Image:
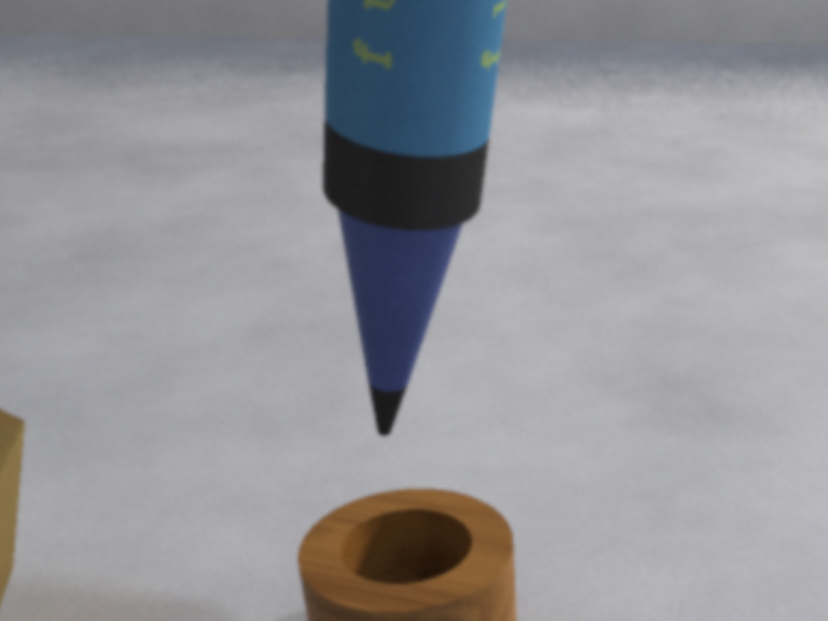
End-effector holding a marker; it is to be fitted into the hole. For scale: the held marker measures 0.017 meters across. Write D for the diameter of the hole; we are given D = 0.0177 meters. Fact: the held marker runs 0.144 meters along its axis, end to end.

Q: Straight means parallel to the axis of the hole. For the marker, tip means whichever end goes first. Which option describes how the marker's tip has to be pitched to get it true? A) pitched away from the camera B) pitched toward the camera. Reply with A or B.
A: B
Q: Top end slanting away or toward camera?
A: toward
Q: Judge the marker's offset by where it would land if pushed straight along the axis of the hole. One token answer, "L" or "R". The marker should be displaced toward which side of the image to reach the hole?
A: R
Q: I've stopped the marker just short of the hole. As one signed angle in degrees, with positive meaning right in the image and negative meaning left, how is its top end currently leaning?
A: 8°
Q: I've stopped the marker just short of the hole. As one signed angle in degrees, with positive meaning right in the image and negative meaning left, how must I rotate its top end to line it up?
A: -8°
